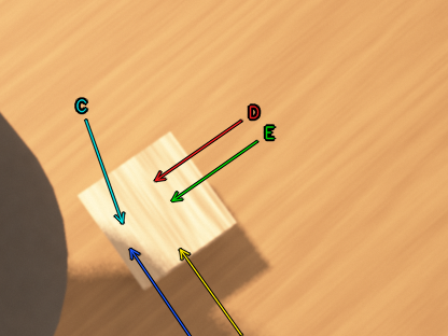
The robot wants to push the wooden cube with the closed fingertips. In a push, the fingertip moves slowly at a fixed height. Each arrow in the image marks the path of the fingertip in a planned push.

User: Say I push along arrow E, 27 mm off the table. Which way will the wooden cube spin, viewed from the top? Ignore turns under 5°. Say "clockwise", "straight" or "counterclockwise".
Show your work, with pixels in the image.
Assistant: The push goes from (257, 141) to (172, 200).
In the image, it goes mostly left.
The center of mass is at (156, 217). Projected to the push's height, it's at (156, 212).
The push's line passes through the center of mass.
Pushing left, through the center of mass, slides it with almost no turn.
Answer: straight
